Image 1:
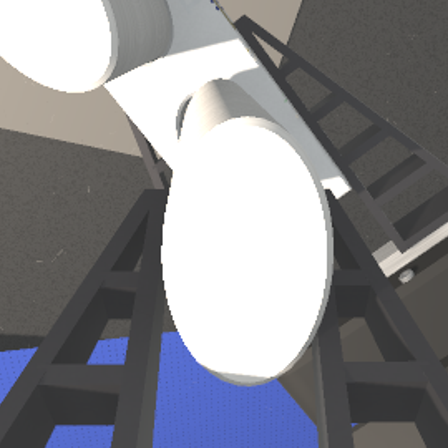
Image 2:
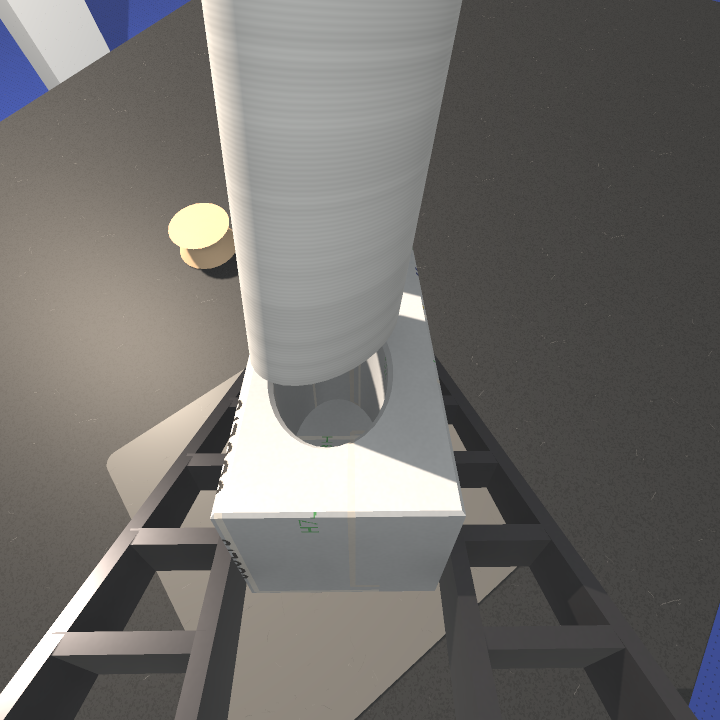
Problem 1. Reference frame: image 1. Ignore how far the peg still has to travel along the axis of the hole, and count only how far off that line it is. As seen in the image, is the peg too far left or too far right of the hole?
Too far left
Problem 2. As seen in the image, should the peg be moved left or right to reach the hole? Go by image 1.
Right
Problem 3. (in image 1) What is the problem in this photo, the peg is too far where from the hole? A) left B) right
A
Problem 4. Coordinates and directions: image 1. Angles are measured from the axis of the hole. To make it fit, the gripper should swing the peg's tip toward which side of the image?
Right
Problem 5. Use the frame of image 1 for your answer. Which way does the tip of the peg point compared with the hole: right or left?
Left
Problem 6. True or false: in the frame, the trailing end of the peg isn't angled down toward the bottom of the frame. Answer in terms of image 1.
True
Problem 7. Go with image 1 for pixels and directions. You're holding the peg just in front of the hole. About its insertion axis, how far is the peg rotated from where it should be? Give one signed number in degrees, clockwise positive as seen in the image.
+37°
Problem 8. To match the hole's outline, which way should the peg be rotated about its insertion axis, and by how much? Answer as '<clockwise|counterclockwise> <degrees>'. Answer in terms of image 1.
counterclockwise 37
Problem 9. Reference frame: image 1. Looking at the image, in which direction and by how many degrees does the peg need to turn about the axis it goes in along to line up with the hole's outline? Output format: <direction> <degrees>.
counterclockwise 37
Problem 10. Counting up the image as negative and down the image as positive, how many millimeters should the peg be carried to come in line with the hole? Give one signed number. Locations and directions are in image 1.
+2.9 mm
